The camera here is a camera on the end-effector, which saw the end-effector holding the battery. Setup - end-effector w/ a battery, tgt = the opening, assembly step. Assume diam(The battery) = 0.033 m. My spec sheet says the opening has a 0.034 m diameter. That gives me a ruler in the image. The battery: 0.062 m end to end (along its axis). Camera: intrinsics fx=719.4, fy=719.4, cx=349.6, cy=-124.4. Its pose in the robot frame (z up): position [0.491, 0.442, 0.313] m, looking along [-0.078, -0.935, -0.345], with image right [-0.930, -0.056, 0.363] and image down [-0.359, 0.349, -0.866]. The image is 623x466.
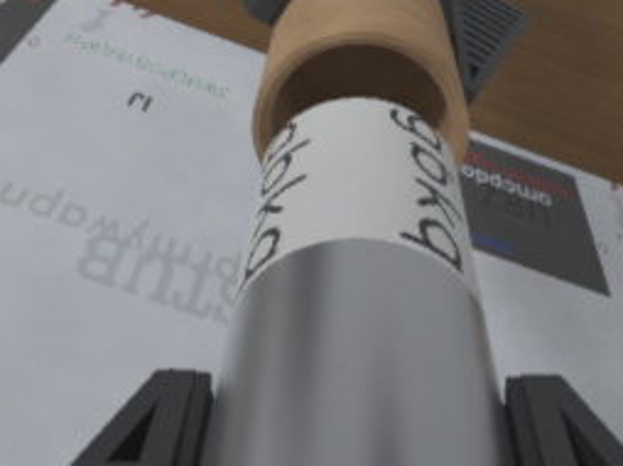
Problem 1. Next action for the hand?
It's lined up and straight, so slide it straight in.
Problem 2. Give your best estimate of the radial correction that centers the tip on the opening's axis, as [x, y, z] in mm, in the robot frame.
[-0.2, 0.0, 0.1]
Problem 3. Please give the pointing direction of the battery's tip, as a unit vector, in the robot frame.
[0.00, -0.99, -0.11]
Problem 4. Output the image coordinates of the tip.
(358, 184)
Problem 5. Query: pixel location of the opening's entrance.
(360, 131)
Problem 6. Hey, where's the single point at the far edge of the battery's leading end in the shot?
(358, 266)
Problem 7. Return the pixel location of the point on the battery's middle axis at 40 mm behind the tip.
(357, 419)
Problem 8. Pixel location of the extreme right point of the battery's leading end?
(457, 185)
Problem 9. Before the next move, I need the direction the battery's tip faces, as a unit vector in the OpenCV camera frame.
[0.01, -0.25, 0.97]
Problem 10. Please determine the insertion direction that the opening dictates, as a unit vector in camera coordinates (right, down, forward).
[0.02, -0.25, 0.97]
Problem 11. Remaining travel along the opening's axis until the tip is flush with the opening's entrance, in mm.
15 mm
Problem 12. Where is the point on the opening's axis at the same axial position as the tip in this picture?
(360, 184)
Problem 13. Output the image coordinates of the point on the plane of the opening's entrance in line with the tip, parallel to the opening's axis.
(358, 131)
